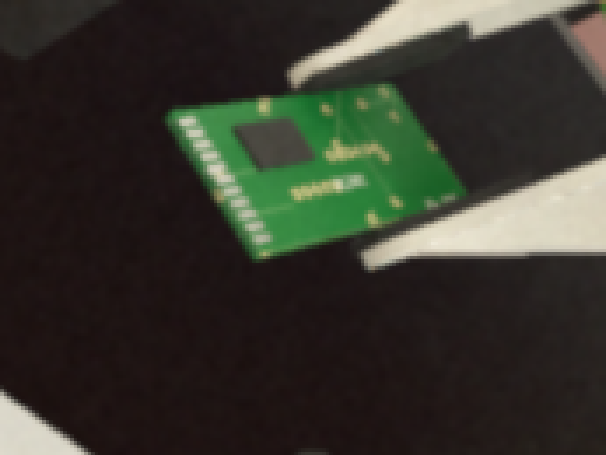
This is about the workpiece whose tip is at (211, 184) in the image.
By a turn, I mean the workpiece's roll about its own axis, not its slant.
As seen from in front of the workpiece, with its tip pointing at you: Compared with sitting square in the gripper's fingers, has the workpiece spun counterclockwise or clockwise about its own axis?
Counterclockwise
